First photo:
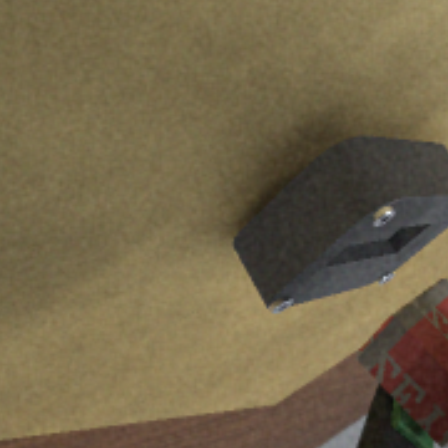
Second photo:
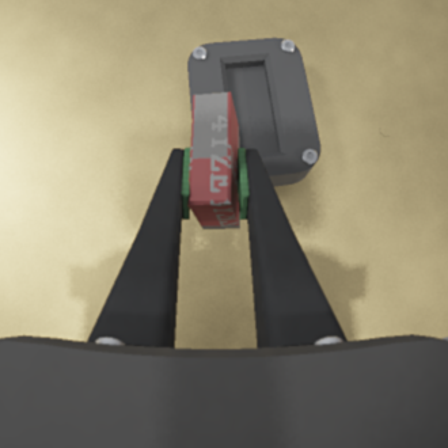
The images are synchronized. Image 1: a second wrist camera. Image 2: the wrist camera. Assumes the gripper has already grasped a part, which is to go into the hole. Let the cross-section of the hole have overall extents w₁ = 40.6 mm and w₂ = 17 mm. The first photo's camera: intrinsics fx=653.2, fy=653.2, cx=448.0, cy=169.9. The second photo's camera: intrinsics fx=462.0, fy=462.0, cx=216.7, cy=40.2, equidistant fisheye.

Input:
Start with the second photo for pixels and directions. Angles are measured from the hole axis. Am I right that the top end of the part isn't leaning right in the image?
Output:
Yes

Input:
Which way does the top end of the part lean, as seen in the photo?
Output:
Left

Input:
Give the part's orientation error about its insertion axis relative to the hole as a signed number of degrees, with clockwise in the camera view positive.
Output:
6°

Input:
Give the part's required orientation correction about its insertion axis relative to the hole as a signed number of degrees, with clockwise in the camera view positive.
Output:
-6°
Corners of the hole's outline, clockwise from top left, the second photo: x=224, y=61, x=265, y=57, x=281, y=150, x=237, y=155
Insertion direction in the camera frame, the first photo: [-0.55, -0.79, 0.28]
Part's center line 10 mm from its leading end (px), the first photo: x=438, y=345
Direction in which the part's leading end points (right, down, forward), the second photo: [0.15, 0.64, 0.75]
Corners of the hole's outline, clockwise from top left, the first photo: x=316, y=276, x=361, y=237, x=439, y=225, x=399, y=258
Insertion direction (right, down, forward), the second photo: [-0.02, 0.52, 0.85]
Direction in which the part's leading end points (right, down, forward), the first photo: [-0.72, -0.68, 0.17]
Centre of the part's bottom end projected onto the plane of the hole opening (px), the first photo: x=348, y=222

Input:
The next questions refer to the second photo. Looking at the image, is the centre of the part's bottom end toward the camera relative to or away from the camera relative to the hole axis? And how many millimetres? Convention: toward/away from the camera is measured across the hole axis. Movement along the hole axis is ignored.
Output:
Toward, 37.6 mm

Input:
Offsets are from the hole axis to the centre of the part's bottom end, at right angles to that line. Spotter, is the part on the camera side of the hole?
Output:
Yes

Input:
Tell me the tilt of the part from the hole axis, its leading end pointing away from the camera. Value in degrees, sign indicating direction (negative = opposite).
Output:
-7

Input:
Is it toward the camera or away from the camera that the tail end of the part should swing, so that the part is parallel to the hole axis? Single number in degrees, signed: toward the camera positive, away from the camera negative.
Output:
7
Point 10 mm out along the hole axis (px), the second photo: x=254, y=93
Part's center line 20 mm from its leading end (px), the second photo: x=212, y=150
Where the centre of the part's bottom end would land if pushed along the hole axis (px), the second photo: x=220, y=193
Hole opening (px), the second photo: x=252, y=104
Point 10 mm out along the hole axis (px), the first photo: x=402, y=279
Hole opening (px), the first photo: x=383, y=249
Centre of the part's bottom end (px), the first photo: x=403, y=311

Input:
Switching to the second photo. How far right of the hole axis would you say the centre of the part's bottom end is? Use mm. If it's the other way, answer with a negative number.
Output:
-5.7

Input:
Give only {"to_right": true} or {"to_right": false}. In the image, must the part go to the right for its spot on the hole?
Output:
{"to_right": true}
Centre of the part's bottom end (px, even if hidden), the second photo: x=222, y=178
